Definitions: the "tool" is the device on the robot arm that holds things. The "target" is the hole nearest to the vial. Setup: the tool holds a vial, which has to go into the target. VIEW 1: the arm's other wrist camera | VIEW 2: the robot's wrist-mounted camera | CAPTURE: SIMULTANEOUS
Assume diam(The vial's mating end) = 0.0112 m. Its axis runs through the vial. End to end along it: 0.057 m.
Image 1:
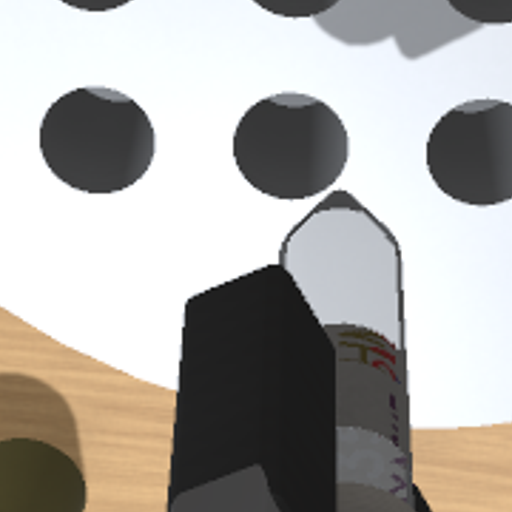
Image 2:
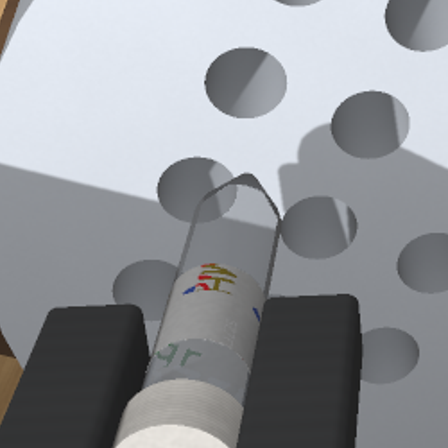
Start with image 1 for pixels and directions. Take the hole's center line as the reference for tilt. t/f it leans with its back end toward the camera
false
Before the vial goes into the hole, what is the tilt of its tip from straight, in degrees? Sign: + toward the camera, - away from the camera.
+7°
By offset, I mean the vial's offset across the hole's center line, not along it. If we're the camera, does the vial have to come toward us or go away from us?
away from us
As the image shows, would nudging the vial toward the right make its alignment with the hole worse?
Yes
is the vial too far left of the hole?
no
